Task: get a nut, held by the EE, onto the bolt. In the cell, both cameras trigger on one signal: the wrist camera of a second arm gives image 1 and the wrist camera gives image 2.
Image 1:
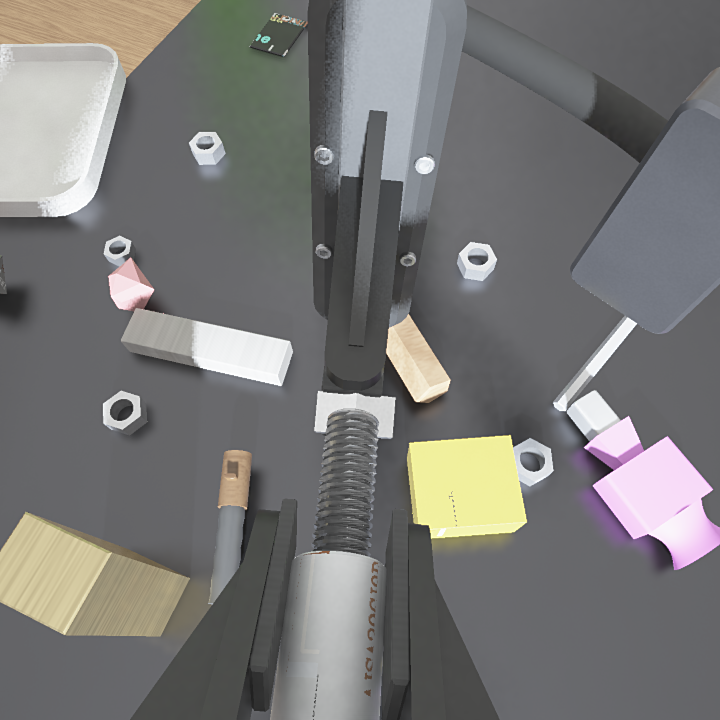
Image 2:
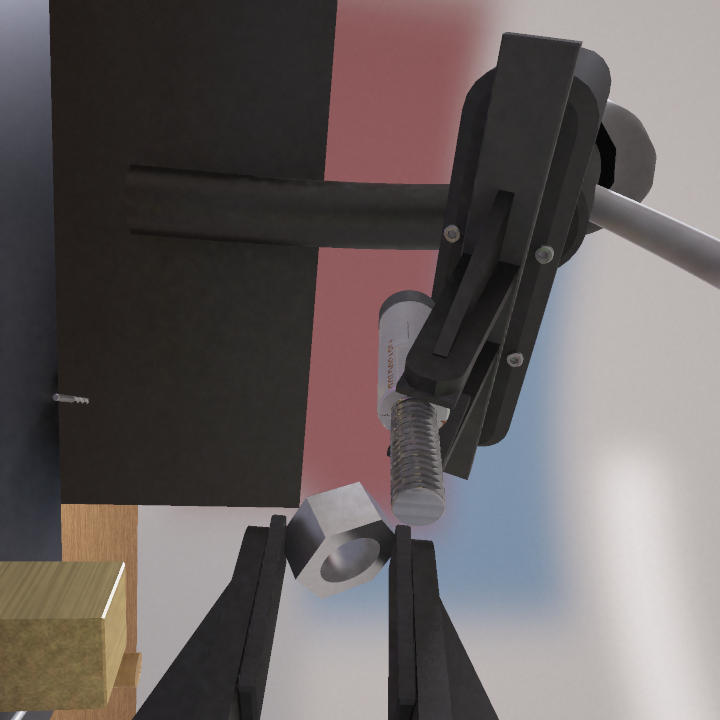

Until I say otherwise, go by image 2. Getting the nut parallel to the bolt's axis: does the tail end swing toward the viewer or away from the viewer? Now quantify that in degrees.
toward, 3 degrees

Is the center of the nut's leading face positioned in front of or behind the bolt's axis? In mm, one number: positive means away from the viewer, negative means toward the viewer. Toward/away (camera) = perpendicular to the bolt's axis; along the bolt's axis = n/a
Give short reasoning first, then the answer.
Image 2: leading end at (330, 520), bolt at (418, 509)
Image 1: leading end at (353, 435), bolt at (353, 420)
Let g be the gap along the axis, d the offset away from image 2's camera, and s the offset to the right in image 2
s ≈ -15.1 mm
In image 2 it looks 1.4 mm out along the axis: 0.76 g + 0.65 d + 0.06 s = 1.4
In image 1 it looks 0.3 mm across the axis (right is positive): -1.0 d + 0.07 s = 0.3
Solving: g = 4.2 mm, d = -1.4 mm
Answer: -1.4

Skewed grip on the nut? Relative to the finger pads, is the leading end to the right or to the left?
left

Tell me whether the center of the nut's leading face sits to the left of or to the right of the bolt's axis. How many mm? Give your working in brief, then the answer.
Leading end at (330, 520), bolt at (418, 509)
Gap along the axis ≈ 4.2 mm
Pushed straight on, it lands at (332, 500)
Its miss has a component of 86.2 px to the left
Scale that way ≈ 5.71 px/mm
Offset = 86.2 / 5.71 = 15.1 mm
Answer: left, 15.1 mm

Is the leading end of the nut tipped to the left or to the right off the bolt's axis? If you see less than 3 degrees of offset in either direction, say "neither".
left
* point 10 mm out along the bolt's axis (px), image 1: (357, 374)
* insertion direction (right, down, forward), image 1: [-0.08, 0.83, -0.55]
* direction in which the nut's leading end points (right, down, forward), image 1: [-0.08, 0.99, -0.11]
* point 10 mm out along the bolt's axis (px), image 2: (420, 557)
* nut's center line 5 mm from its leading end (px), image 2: (341, 543)
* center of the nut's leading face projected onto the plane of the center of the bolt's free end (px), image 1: (351, 453)
